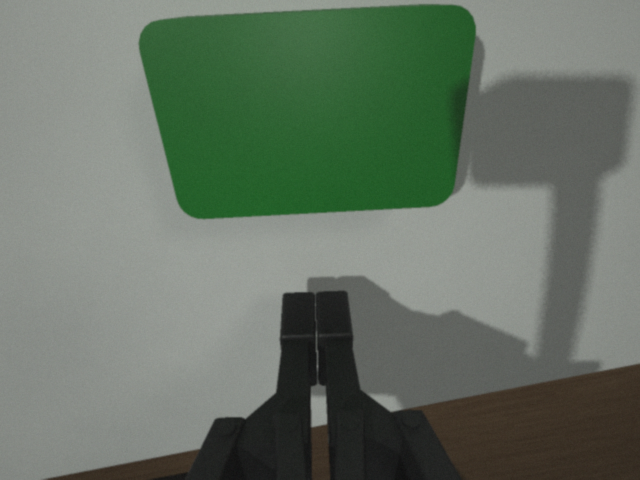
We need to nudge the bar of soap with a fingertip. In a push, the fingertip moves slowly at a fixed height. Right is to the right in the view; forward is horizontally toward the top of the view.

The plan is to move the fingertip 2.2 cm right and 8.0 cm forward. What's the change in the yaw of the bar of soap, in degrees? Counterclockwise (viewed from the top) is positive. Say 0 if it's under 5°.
39

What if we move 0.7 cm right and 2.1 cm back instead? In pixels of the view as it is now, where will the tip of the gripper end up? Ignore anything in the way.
(333, 357)

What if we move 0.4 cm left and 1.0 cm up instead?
(304, 337)

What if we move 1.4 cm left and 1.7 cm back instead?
(279, 350)

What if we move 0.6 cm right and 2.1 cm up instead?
(337, 362)
